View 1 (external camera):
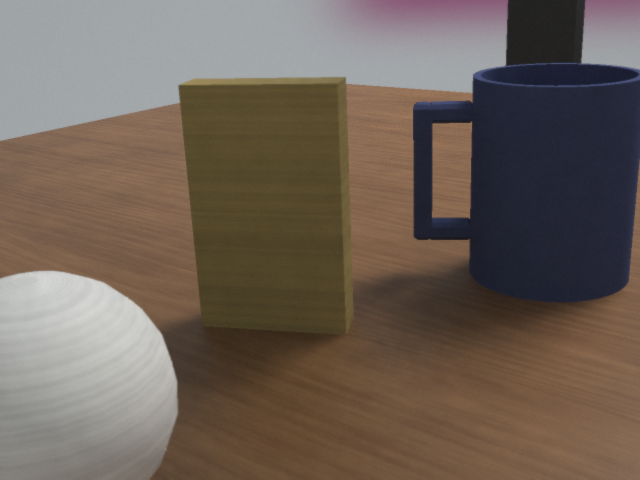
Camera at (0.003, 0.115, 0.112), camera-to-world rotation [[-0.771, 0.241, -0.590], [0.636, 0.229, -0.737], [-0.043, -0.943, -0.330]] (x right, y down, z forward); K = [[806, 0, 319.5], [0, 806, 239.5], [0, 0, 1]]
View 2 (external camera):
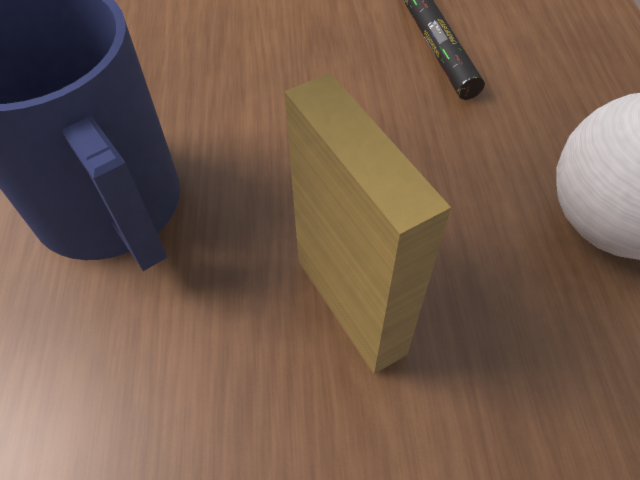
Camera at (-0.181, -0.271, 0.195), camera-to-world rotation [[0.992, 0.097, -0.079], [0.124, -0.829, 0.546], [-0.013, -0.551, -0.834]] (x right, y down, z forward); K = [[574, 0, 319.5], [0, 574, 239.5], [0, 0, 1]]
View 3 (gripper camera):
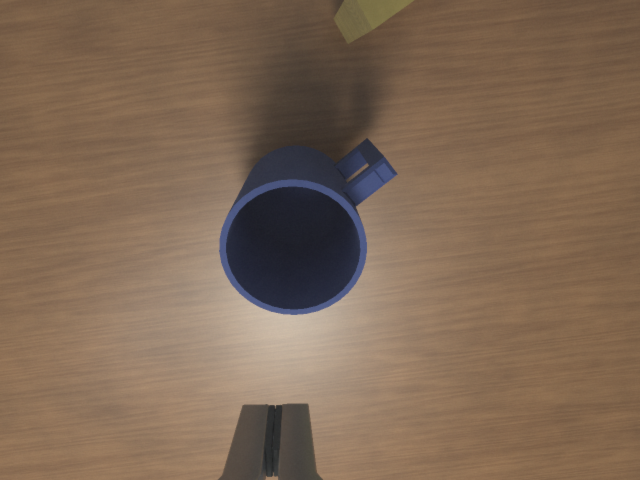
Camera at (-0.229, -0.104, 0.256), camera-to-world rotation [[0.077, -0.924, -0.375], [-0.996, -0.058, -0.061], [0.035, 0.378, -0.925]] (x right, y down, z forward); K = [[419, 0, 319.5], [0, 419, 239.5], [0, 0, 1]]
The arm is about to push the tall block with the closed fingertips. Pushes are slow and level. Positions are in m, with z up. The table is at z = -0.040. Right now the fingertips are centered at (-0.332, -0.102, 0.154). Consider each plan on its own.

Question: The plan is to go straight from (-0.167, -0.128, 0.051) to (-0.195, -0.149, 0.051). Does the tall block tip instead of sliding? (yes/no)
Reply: yes

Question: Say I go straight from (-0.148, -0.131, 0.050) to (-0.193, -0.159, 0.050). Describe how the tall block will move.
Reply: It starts to tip over.
